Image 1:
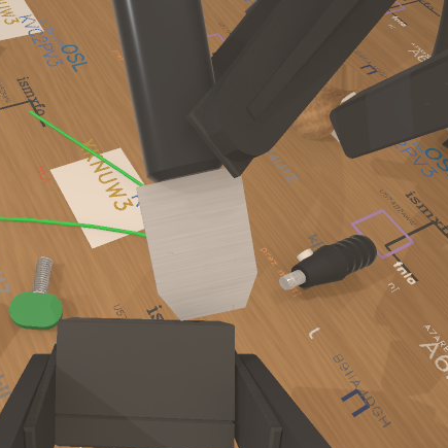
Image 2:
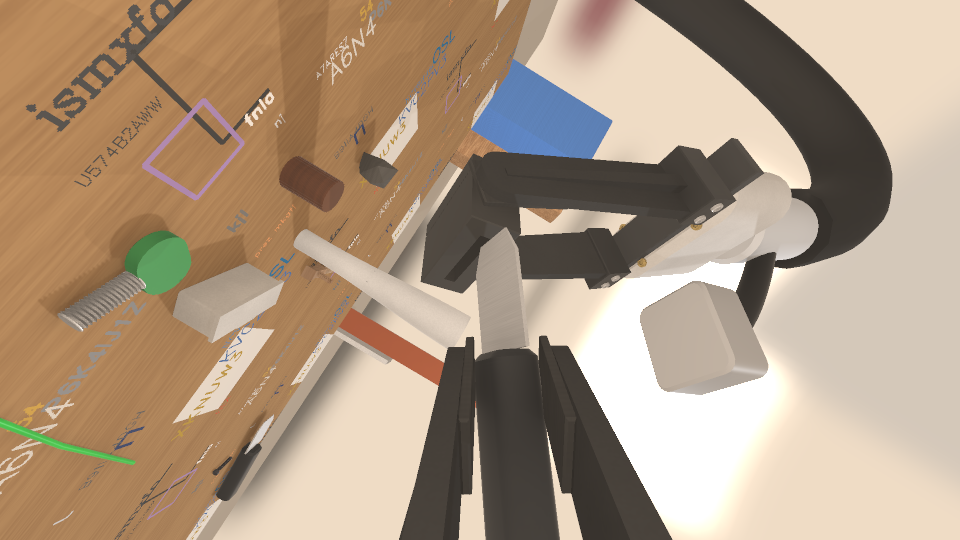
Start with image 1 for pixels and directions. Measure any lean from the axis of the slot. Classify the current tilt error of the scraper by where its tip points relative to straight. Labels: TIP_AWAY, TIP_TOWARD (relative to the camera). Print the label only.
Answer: TIP_AWAY
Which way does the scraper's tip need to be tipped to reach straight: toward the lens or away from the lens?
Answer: Toward the lens, by 14°.
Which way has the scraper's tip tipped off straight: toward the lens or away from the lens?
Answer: Away from the lens, by 14°.
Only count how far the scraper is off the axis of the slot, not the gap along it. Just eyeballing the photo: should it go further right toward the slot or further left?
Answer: It should go further left.
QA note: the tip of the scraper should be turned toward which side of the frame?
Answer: Left
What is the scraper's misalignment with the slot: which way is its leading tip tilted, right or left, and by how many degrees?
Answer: Right, 11 degrees
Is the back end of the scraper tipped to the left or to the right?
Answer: left
